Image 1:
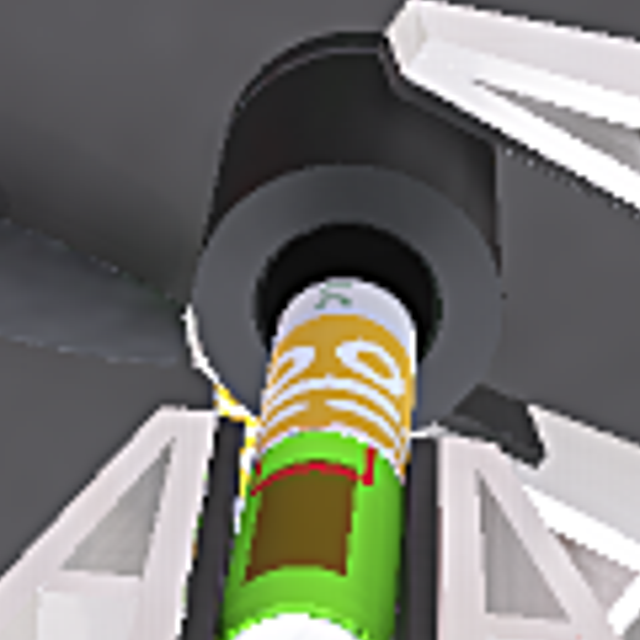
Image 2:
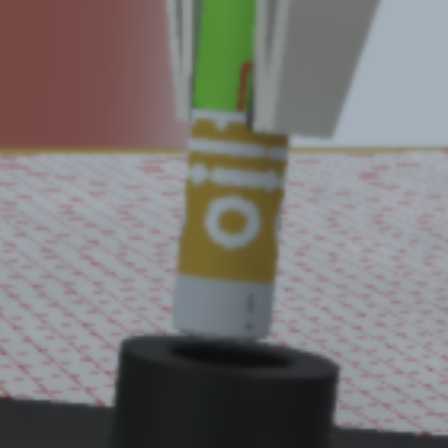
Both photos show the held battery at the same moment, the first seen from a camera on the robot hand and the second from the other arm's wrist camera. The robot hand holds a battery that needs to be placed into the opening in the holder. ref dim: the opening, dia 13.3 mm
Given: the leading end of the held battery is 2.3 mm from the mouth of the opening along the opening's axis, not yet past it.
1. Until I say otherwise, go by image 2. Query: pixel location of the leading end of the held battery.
(220, 332)

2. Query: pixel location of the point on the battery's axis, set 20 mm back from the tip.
(239, 143)

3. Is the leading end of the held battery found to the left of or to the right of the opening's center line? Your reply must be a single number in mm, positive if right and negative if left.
-1.3

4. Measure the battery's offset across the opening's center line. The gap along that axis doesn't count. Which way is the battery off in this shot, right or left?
It's off to the left.

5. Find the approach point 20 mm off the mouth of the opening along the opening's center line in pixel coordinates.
(252, 167)

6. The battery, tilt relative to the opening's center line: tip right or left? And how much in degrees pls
right, 1 degree

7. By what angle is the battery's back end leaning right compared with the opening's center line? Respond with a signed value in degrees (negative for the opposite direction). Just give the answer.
-1

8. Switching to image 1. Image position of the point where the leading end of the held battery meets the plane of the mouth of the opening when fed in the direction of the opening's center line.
(347, 327)

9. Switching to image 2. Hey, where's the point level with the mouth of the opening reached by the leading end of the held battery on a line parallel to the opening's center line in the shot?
(217, 354)

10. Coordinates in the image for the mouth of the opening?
(230, 354)

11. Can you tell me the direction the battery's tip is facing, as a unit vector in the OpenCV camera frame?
[-0.10, 0.99, 0.01]

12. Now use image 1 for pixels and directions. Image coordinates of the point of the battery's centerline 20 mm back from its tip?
(327, 477)

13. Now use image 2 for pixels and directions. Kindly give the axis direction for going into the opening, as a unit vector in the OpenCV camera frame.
[-0.12, 0.99, 0.03]

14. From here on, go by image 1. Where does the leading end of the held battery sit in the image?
(346, 341)

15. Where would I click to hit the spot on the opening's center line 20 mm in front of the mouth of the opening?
(337, 439)

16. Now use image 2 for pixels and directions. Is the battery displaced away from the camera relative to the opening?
No

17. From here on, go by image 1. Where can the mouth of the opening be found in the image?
(347, 307)
